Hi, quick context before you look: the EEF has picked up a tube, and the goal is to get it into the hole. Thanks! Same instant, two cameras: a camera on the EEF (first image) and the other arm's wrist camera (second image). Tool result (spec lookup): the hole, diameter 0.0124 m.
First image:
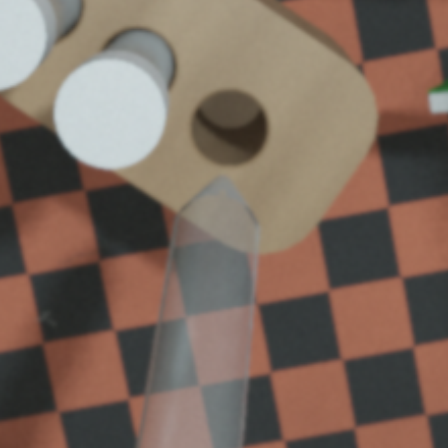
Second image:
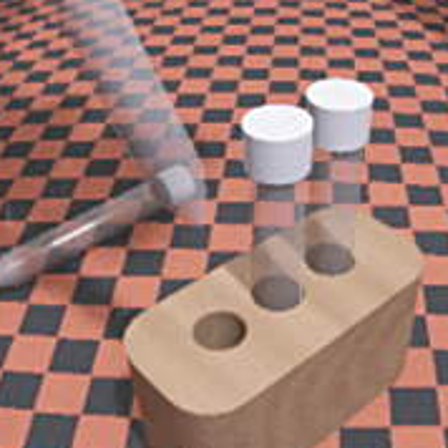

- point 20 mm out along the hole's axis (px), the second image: x=213, y=262
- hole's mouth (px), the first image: x=229, y=129
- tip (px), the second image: x=199, y=224
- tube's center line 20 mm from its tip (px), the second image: x=154, y=138

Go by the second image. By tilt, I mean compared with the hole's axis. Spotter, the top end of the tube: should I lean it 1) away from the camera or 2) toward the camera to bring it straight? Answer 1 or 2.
2

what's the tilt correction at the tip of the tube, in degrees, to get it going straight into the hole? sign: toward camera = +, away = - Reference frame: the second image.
-13°

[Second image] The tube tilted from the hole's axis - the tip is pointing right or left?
right
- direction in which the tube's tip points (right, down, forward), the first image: [0.07, -0.53, 0.84]
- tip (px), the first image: x=222, y=183
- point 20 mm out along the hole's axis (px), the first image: x=228, y=152

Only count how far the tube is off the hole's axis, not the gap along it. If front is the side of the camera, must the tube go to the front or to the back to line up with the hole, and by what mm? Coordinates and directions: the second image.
To the front, 2 mm.

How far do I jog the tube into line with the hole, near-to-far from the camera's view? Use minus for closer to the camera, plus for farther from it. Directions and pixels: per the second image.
-2 mm
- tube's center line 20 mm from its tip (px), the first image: x=210, y=277
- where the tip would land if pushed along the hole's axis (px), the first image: x=224, y=145
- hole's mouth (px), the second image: x=219, y=329

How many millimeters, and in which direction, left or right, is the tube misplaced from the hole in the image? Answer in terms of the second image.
2 mm, left

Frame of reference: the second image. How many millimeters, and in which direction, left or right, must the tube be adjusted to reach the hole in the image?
2 mm, right
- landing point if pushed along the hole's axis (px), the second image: x=209, y=324

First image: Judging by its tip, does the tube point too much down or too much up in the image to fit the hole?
up

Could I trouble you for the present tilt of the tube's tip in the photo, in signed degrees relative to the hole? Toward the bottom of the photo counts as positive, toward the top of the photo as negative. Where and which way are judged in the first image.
-24°
